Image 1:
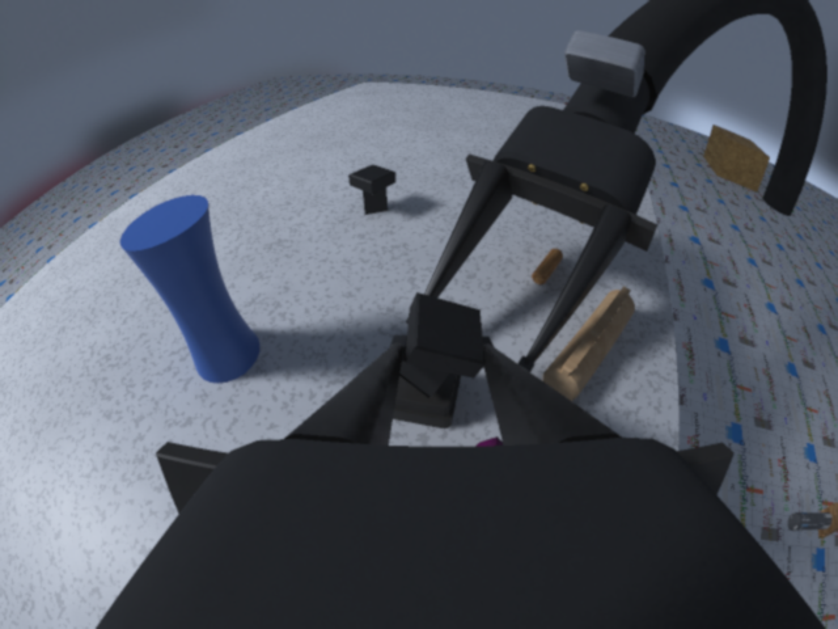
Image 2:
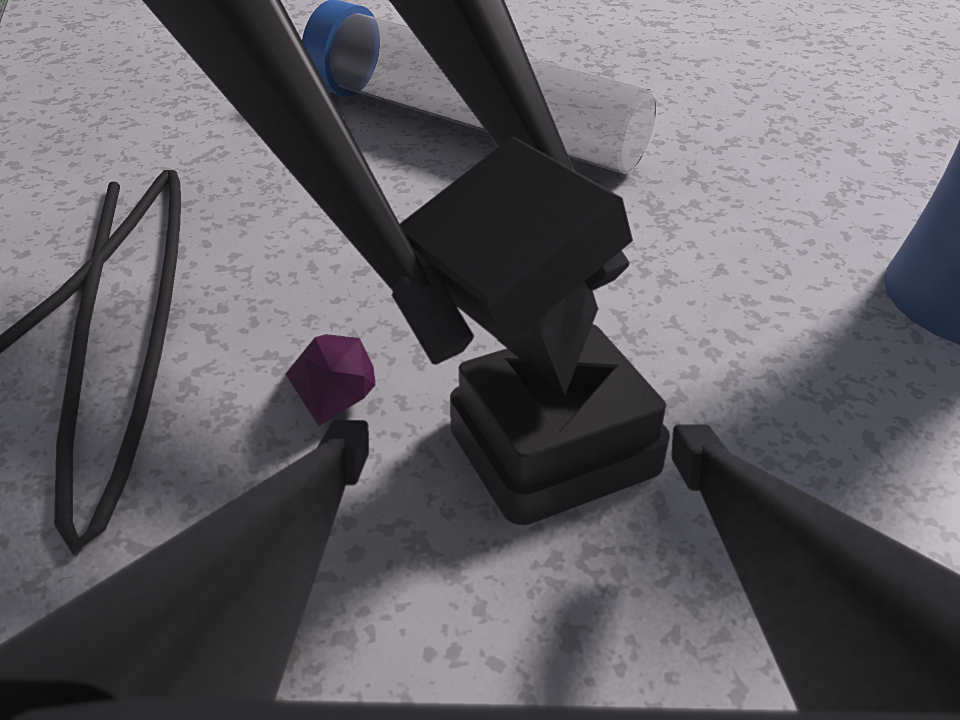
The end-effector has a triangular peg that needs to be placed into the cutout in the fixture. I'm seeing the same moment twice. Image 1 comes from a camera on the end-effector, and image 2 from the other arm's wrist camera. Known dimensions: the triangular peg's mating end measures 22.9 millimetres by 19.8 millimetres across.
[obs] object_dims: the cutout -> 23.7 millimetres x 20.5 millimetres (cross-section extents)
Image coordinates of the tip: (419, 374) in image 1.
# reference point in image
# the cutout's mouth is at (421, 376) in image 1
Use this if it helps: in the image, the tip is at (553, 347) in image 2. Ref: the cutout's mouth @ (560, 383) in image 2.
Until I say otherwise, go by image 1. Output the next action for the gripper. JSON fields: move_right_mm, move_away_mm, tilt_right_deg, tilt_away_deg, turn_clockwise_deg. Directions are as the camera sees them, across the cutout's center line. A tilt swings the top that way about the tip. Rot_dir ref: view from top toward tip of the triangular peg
{"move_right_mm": 0.9, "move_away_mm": 4.0, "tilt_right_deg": -20, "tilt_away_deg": 4, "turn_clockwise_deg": 11}
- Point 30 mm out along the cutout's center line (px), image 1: (420, 338)
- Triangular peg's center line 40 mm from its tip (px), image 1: (450, 325)
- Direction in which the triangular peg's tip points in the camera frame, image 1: [-0.33, 0.63, 0.70]
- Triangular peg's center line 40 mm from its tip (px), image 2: (500, 211)
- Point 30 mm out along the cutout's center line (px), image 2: (570, 269)
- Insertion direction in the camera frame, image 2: [0.00, 0.75, 0.66]
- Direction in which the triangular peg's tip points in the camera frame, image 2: [0.30, 0.60, 0.74]
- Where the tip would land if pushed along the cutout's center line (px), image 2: (550, 372)
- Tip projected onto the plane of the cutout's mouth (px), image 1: (419, 382)
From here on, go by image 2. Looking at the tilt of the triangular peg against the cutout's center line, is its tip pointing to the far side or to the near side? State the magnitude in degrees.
Far side, 12°
